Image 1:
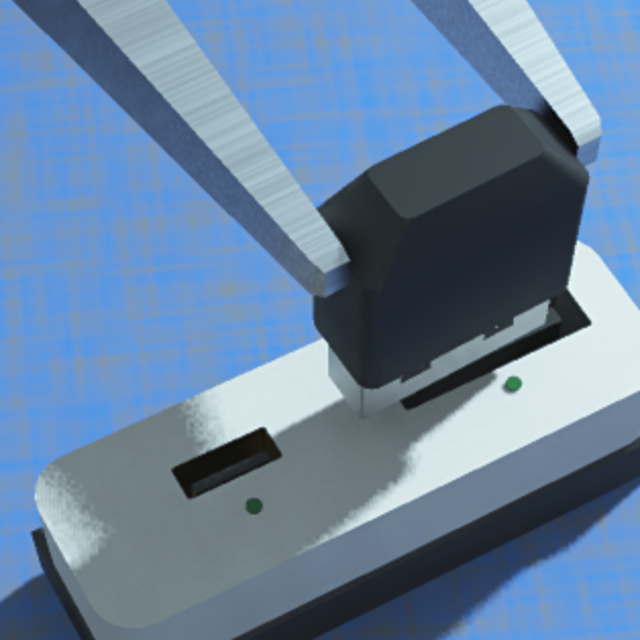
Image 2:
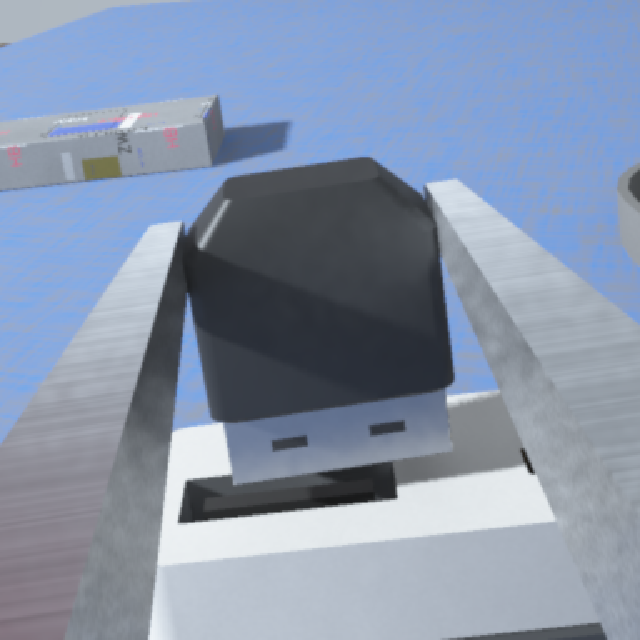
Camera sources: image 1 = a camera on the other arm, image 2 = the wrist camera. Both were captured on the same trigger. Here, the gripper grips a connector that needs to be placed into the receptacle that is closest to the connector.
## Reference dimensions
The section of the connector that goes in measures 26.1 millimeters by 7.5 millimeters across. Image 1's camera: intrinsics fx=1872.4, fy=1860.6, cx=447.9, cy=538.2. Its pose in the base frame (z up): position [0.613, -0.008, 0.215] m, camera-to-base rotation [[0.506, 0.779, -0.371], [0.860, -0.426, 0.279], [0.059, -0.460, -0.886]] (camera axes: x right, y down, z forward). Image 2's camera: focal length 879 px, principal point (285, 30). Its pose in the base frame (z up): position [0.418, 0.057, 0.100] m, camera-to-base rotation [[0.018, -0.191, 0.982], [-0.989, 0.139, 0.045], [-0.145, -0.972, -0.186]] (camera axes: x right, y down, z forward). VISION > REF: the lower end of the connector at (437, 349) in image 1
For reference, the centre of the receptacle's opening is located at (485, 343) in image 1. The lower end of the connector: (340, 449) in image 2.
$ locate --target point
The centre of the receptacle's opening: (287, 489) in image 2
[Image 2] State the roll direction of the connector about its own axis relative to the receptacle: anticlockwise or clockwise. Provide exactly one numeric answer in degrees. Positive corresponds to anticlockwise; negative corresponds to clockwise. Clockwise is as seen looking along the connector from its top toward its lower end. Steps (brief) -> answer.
Across its lower end, its midline runs from (234, 465) to (446, 432)
Matched to the receptacle, that would run from (234, 461) to (447, 436)
So it's rolled about 3° anticlockwise
Final answer: 3

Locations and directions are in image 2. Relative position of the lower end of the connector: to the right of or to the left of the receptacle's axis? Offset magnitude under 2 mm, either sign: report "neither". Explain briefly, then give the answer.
Lower end at (340, 449), receptacle at (287, 489)
Gap along the axis ≈ 4.3 mm
Pushed straight in, it lands at (345, 480)
Its miss has a component of 58.4 px to the right
Scale that way ≈ 8.19 px/mm
Offset = 58.4 / 8.19 = 7.1 mm
Final answer: Right
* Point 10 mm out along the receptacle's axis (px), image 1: (491, 296)
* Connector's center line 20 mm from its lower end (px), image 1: (447, 248)
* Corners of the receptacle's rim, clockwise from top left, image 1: (374, 363), (560, 278), (593, 324), (406, 411)
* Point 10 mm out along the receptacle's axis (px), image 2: (275, 416)
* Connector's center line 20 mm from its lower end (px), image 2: (317, 298)
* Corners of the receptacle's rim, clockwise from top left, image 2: (185, 479), (391, 455), (398, 499), (176, 524)
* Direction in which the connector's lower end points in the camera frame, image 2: [0.14, 0.97, 0.19]
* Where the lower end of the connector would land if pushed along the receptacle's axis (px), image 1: (435, 368)

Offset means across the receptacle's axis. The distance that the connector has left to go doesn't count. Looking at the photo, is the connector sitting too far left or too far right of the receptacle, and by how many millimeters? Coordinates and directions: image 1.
Too far left, 5.6 mm

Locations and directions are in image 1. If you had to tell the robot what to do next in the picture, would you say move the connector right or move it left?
I'd say move it right.
